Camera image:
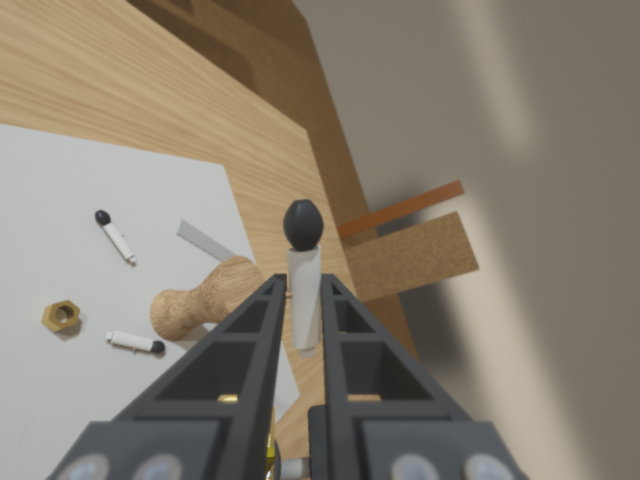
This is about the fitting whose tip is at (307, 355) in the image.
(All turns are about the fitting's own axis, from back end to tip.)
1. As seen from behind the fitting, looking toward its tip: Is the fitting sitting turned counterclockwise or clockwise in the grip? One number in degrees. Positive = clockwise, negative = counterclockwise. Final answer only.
-20
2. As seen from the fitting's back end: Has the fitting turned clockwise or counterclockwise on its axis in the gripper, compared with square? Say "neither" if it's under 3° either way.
Counterclockwise
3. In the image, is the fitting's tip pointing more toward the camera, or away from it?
Away
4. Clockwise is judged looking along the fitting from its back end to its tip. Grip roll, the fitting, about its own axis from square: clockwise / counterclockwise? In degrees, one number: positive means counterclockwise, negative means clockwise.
20
